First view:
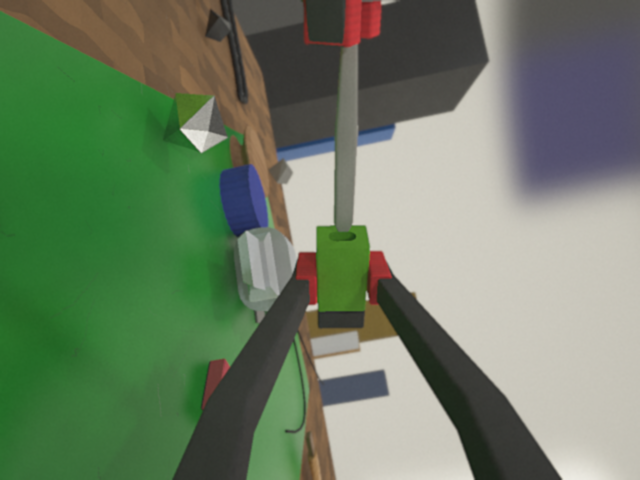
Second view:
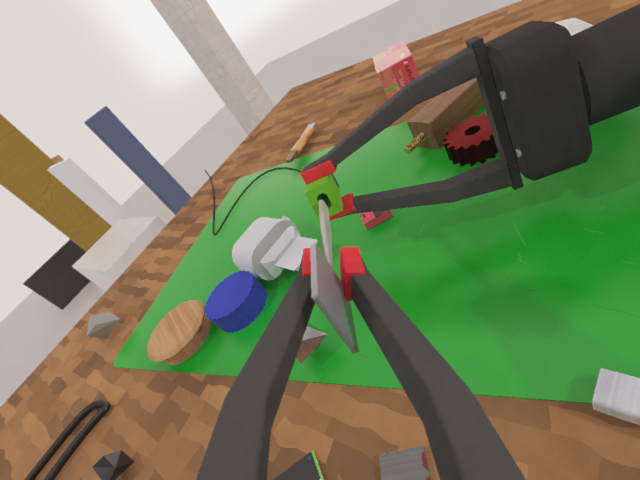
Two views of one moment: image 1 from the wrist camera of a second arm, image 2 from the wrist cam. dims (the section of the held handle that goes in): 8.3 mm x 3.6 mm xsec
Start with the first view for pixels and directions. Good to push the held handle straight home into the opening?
Not yet. Twist the held handle 3° clockwise, as seen from its back end. Then slide it straight in.
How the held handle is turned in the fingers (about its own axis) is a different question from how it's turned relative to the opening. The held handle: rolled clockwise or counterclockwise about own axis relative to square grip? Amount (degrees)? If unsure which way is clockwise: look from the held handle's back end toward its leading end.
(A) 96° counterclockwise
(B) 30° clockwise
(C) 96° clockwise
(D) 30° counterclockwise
D
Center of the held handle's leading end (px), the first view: [343, 230]
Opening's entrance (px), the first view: [342, 236]
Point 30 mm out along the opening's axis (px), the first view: [343, 171]
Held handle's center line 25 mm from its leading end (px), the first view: [344, 176]
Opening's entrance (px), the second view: [324, 201]
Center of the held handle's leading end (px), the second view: [323, 203]
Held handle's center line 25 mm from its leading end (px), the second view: [324, 218]
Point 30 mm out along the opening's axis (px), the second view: [325, 220]
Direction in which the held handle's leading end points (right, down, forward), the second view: [-0.03, -0.45, 0.89]
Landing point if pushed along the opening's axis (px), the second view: [322, 201]
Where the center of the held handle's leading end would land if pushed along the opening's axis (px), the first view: [343, 235]
